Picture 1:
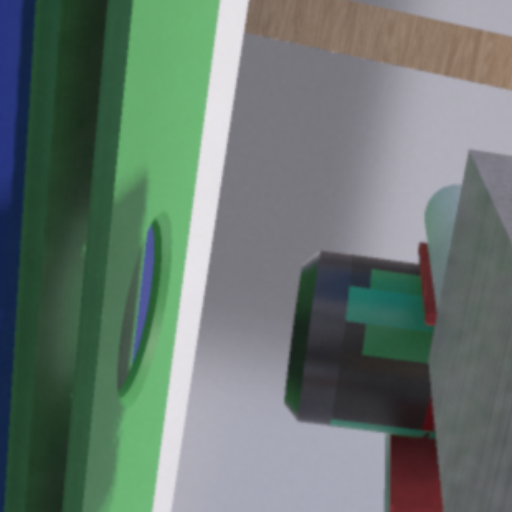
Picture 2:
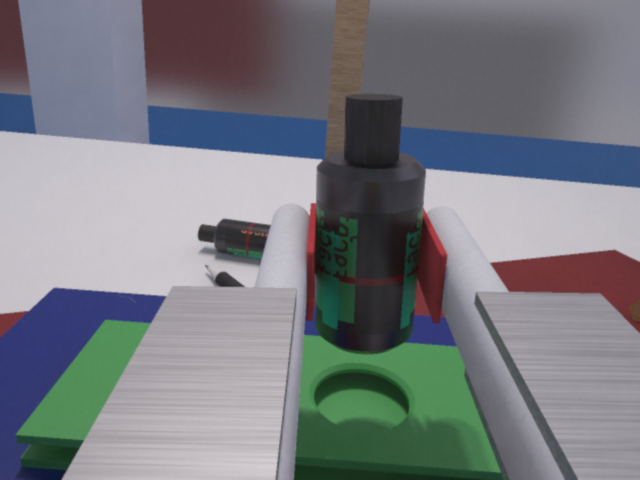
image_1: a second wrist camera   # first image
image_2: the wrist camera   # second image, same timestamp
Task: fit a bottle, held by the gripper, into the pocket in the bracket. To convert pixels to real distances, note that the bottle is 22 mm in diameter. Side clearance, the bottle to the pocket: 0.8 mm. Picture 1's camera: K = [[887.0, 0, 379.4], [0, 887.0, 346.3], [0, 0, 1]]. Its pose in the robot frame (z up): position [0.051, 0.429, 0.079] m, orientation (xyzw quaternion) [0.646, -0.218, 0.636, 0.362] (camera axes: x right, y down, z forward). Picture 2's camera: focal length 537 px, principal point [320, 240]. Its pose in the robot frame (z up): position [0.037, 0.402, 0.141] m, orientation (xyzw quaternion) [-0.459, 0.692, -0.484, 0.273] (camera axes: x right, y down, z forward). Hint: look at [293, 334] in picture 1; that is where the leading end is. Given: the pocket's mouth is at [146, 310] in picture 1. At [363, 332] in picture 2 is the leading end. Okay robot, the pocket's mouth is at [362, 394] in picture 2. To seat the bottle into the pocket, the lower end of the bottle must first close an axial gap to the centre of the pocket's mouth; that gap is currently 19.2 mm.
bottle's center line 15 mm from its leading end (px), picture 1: [410, 349]
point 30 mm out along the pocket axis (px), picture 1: [374, 354]
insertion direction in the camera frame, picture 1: [-0.98, -0.19, -0.07]
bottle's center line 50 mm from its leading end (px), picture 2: [373, 107]
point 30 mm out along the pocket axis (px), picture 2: [375, 285]
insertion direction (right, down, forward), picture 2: [-0.07, 0.92, 0.38]
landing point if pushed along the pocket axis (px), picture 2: [355, 400]
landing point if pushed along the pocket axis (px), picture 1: [143, 304]

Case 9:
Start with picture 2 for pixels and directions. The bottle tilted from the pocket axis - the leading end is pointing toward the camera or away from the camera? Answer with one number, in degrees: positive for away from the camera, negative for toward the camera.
-1

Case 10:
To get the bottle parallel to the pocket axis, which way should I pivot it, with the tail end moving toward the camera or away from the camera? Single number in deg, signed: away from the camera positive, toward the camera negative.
-1

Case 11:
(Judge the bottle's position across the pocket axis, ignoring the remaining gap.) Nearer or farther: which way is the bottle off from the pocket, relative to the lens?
Nearer

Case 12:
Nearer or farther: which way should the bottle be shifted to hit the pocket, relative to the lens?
Farther

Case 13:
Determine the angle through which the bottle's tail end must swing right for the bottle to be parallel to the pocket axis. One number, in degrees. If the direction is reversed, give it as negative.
3

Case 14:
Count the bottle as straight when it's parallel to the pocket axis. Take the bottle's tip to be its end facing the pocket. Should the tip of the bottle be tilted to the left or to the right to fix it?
The tip should be tilted to the left.

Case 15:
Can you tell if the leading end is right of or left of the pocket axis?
left

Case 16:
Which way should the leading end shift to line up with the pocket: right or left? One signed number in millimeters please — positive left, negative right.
-1

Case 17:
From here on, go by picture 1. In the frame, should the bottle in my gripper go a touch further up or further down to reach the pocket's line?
down

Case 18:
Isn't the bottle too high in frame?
Yes

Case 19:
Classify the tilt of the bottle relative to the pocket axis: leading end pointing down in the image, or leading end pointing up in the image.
down
